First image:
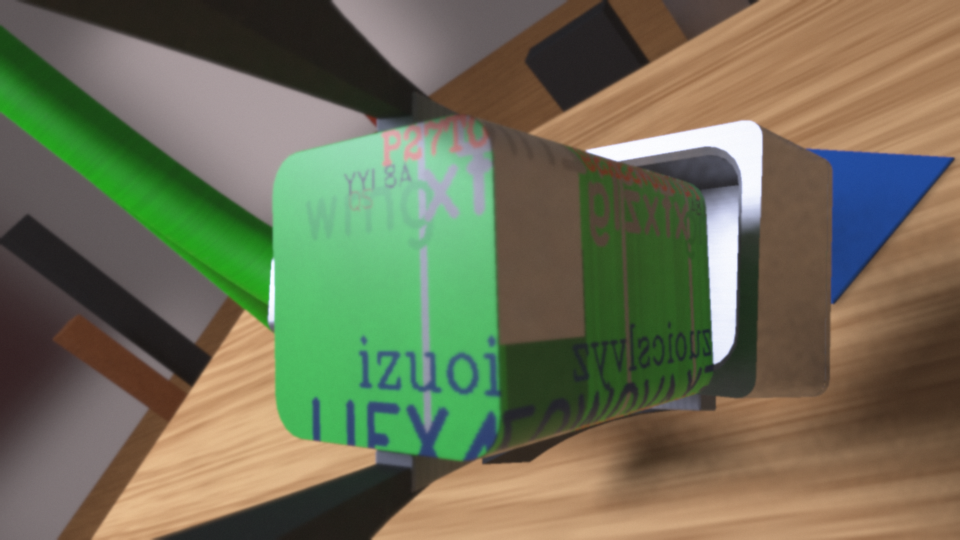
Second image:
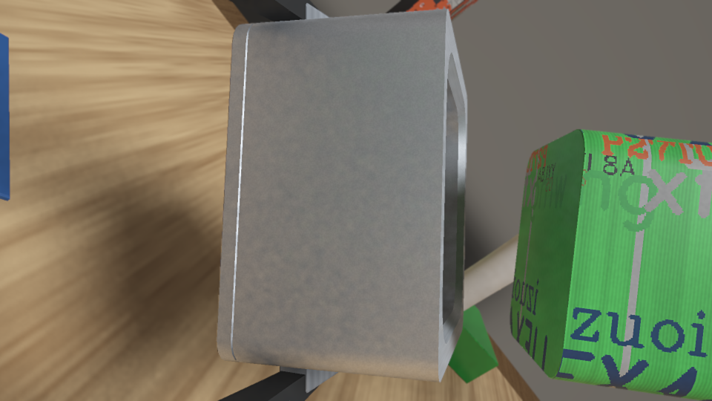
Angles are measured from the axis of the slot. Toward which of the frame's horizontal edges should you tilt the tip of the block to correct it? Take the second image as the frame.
Toward the bottom edge
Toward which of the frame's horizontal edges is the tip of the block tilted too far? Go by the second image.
Toward the top edge
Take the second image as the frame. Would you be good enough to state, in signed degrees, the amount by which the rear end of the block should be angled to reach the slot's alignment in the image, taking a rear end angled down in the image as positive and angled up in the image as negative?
-6°
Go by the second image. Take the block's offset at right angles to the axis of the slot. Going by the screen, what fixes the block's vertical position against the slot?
Bring it higher
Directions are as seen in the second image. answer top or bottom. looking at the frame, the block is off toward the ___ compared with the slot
bottom
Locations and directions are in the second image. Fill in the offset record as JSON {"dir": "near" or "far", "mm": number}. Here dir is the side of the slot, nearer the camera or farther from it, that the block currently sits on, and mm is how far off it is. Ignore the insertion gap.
{"dir": "far", "mm": 5.3}
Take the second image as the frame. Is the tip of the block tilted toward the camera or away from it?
toward
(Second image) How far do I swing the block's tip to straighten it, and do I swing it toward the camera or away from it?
10°, away from the camera
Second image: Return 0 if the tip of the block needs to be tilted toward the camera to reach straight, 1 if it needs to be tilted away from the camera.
1
